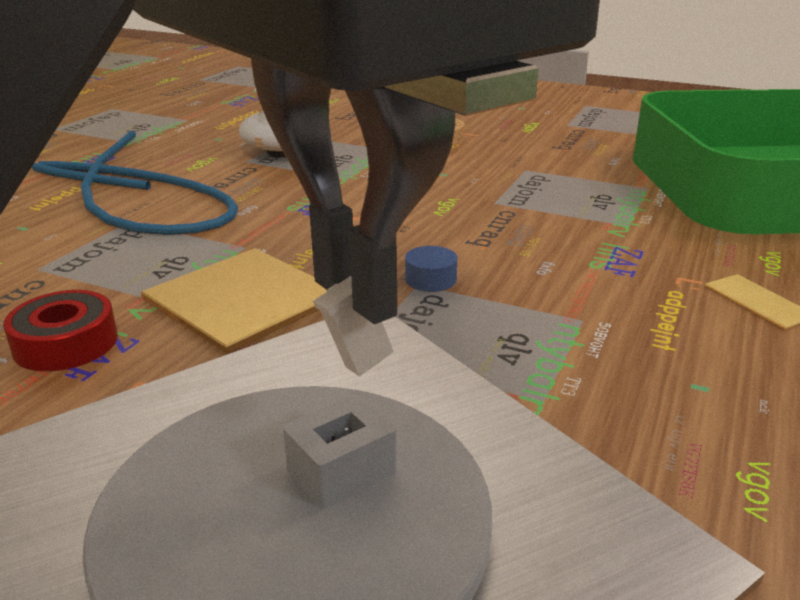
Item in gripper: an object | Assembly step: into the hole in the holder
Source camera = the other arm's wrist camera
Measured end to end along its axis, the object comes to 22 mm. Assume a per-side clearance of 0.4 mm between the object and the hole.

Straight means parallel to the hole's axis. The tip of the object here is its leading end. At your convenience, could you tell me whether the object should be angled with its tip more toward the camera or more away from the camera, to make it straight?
Toward

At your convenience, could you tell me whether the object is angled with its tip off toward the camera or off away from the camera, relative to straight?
Away

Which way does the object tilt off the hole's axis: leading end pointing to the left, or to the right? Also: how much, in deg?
right, 17°

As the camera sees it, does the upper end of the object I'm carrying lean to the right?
No

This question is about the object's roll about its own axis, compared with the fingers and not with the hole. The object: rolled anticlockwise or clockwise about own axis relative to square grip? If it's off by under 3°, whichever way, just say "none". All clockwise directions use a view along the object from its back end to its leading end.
none

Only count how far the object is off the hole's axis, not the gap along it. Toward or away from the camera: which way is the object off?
Away from the camera

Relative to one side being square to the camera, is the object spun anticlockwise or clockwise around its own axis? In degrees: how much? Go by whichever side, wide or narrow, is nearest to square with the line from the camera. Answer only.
anticlockwise, 22°
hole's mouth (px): [339, 427]
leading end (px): [370, 360]
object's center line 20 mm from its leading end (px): [344, 298]
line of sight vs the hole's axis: 51°
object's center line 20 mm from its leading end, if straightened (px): [368, 292]
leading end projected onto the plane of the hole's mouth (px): [371, 414]
